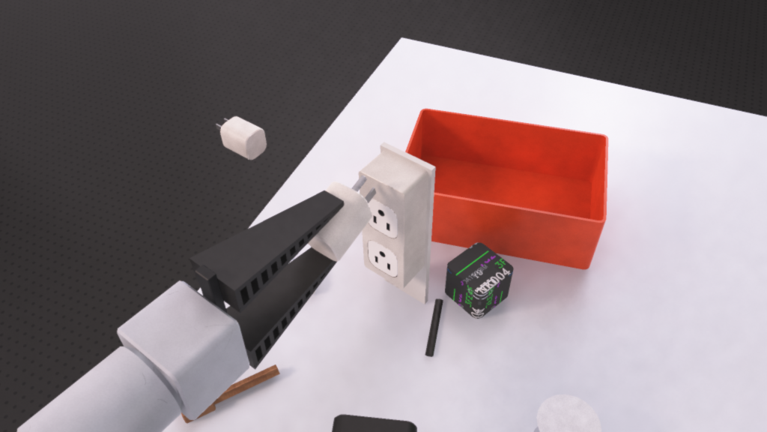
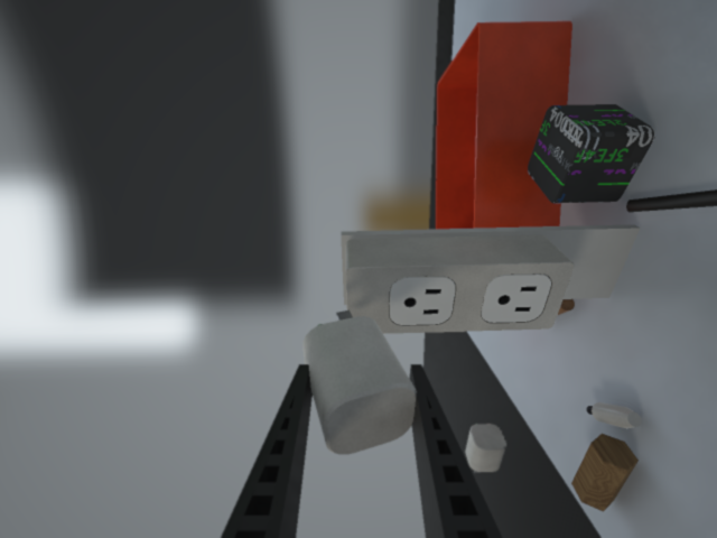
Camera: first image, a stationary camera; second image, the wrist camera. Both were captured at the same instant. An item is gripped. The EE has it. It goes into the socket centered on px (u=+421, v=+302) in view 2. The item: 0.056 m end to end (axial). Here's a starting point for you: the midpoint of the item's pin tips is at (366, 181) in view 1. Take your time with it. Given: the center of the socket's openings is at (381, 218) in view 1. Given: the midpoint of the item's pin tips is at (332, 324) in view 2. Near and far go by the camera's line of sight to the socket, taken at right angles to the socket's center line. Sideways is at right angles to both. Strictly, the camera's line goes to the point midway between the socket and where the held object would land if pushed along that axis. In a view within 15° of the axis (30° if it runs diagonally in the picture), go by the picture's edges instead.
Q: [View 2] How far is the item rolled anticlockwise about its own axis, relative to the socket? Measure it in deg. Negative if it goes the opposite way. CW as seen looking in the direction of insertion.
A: -1
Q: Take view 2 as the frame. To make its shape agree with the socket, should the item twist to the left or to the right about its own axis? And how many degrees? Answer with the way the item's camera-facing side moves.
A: left, 1°
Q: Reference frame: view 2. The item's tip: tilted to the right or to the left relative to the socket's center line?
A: left
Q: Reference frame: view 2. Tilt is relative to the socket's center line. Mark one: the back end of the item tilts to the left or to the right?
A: right
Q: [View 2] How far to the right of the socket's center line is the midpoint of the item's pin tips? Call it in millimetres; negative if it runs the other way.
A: -44.7
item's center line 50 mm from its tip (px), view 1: (323, 237)
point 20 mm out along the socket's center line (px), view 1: (364, 234)
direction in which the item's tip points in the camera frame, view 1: [0.57, -0.76, 0.32]
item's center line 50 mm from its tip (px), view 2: (367, 408)
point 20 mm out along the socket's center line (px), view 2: (429, 328)
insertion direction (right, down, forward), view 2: [-0.03, -0.53, 0.85]
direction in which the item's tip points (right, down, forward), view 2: [-0.31, -0.48, 0.82]
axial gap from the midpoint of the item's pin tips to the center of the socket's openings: 11.7 mm
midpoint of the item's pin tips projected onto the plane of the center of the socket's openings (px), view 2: (333, 309)
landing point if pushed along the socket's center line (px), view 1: (376, 172)
